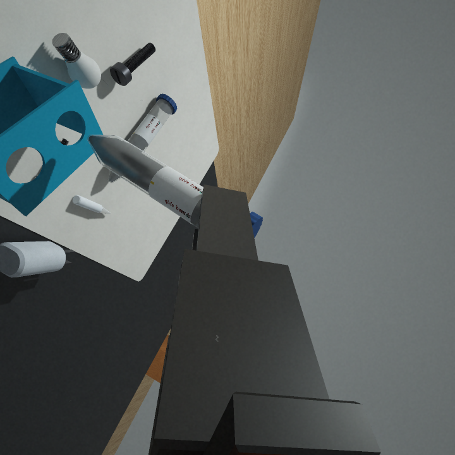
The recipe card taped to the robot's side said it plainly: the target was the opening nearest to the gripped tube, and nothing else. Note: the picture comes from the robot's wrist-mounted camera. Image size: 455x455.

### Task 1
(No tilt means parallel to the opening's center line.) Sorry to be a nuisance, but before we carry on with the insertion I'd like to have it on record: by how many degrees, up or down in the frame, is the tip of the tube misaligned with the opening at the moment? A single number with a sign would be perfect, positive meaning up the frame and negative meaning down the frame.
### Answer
+8°

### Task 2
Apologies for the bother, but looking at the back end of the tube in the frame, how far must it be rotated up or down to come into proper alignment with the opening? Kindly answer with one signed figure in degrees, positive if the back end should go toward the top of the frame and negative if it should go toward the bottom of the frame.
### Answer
+8°

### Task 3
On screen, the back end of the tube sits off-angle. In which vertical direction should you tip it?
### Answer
Up

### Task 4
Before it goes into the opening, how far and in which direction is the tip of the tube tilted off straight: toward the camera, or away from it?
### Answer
4° away from the camera

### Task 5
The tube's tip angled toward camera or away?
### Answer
away

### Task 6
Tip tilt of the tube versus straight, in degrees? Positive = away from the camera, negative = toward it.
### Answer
+4°
